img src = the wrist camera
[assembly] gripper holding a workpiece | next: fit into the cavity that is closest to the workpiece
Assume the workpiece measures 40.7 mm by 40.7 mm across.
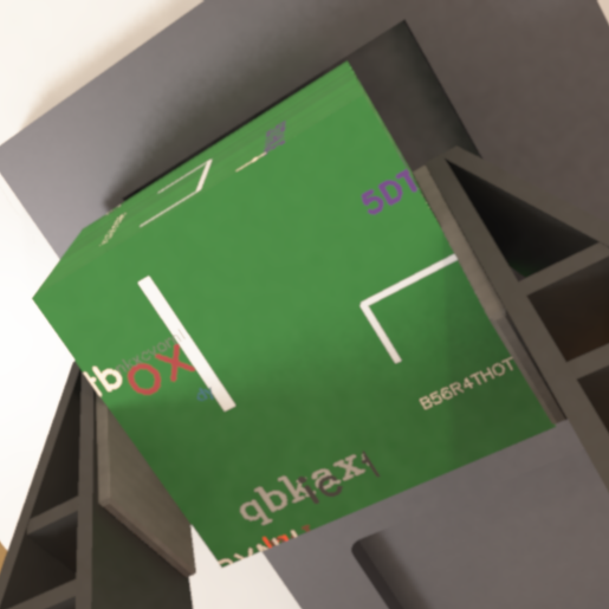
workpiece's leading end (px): (285, 276)
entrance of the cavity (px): (334, 247)
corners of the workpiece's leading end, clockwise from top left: (82, 228), (347, 61), (501, 326), (235, 452)
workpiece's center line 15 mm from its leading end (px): (284, 315)
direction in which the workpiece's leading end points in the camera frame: [0.21, -0.39, 0.90]
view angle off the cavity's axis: 18°
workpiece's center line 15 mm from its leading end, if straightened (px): (283, 316)
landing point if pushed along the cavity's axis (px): (286, 264)
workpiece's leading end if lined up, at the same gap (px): (335, 258)
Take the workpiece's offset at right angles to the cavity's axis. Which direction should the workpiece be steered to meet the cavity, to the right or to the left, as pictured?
It should be steered to the right.
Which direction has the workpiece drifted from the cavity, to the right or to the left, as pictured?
It has drifted to the left.
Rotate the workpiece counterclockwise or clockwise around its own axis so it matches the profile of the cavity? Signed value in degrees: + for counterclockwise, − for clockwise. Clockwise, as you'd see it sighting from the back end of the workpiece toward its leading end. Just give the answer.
0
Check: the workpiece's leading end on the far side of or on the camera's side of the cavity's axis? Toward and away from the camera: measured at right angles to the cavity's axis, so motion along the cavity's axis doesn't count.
far side
